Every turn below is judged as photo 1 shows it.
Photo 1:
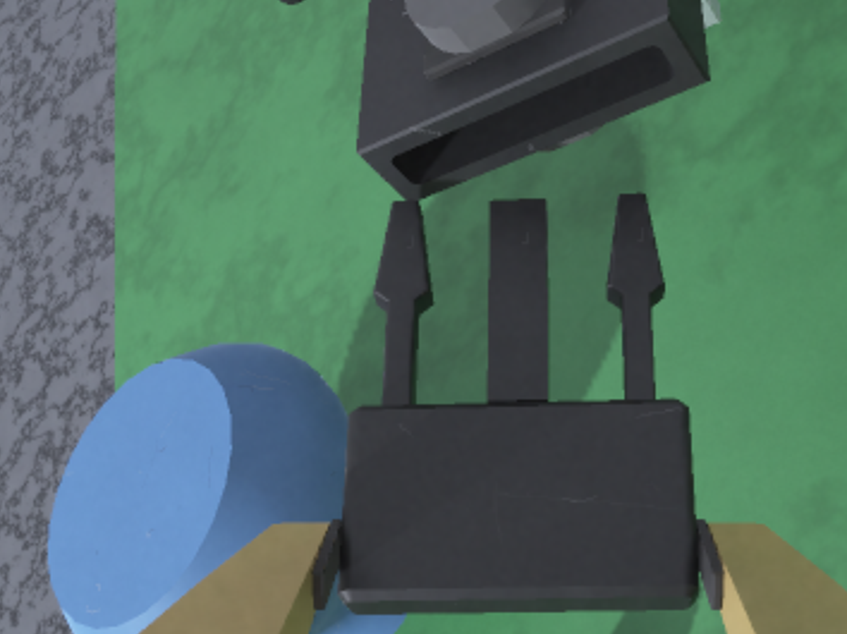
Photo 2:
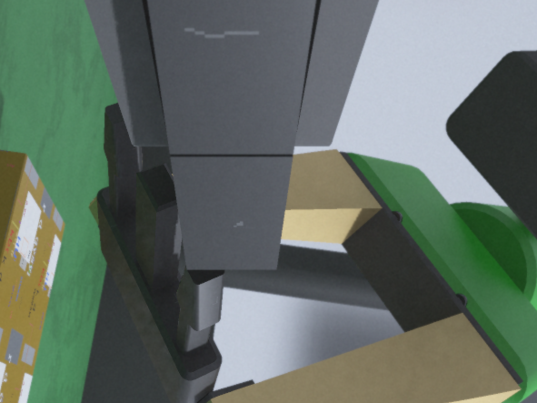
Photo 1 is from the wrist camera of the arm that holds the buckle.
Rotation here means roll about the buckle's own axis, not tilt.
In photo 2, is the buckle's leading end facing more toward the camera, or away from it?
Toward

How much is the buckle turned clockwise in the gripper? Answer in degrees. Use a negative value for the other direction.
-3

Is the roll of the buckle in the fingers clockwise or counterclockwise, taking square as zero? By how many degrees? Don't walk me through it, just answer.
Counterclockwise, 3 deg
